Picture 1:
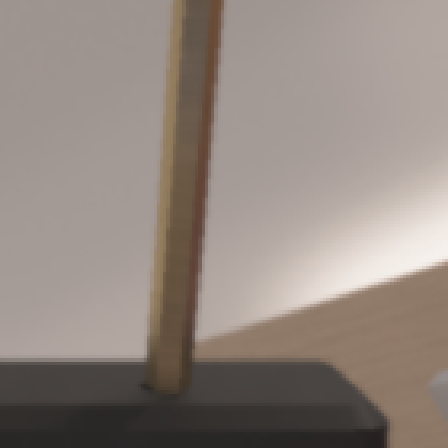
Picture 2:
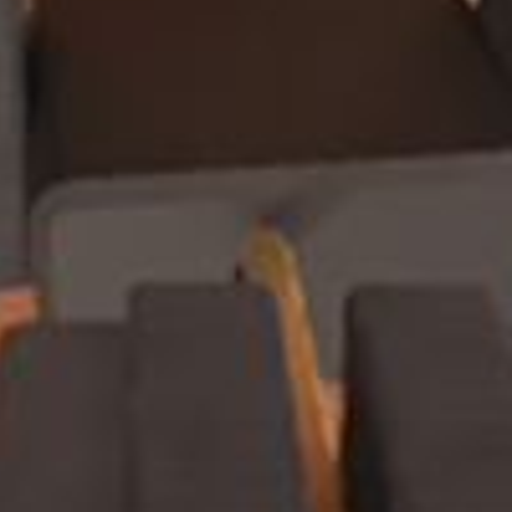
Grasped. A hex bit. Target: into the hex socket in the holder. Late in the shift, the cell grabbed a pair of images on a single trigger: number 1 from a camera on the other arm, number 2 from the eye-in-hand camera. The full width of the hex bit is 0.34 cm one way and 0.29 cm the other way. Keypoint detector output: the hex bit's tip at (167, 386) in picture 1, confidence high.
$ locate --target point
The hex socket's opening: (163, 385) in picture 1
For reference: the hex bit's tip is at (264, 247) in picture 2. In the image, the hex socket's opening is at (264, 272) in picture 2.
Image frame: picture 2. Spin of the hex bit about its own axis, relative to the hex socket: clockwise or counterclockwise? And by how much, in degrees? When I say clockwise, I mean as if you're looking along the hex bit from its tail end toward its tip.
Hard to tell from this view: somewhere between 33° clockwise and 5° clockwise. I'd look again from closer, or from another side.
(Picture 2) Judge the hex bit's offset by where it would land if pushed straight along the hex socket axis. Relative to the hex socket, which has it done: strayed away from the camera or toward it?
toward
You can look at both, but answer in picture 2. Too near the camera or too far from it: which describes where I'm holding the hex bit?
Too near the camera.
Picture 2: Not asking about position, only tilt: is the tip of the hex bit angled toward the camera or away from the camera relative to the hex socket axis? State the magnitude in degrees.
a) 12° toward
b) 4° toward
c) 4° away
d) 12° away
d
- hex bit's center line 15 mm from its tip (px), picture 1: (183, 188)
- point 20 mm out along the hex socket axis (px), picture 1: (167, 115)
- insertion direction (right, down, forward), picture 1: [0.00, 0.99, 0.12]
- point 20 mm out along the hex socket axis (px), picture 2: (299, 452)
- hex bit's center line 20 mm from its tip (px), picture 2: (286, 362)
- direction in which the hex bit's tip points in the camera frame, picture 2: [-0.01, -0.14, 0.99]
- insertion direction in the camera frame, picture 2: [-0.05, -0.34, 0.94]
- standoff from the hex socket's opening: 0 mm
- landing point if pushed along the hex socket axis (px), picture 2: (263, 243)
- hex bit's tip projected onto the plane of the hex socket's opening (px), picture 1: (167, 392)
